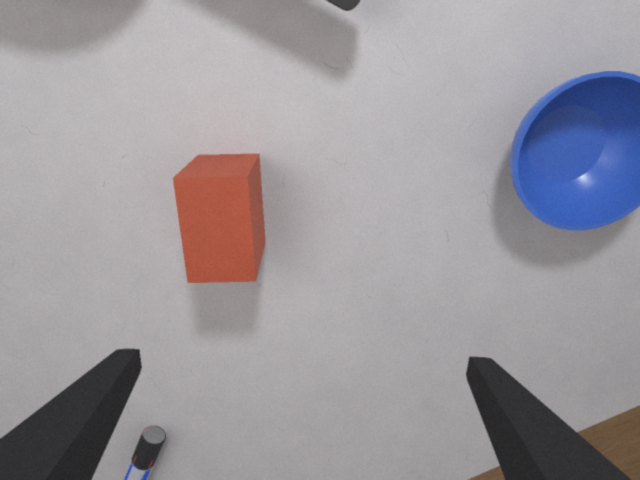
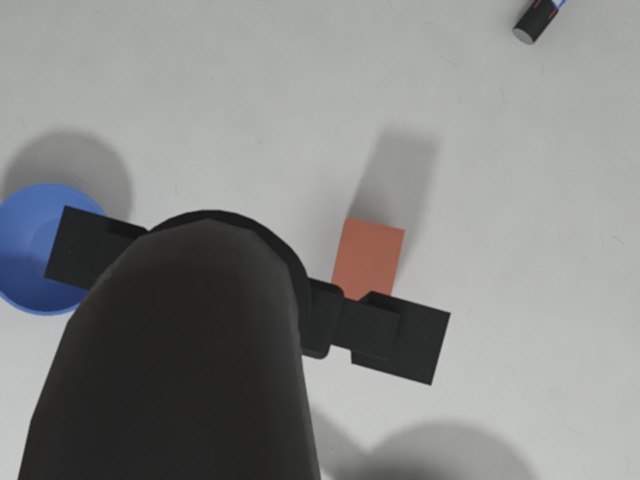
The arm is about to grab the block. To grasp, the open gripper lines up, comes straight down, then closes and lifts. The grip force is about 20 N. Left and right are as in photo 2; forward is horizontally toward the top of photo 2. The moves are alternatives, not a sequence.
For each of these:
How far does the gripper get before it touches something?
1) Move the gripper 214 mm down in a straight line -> About 162 mm
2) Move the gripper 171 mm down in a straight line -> About 162 mm
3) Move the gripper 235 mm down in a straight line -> About 162 mm
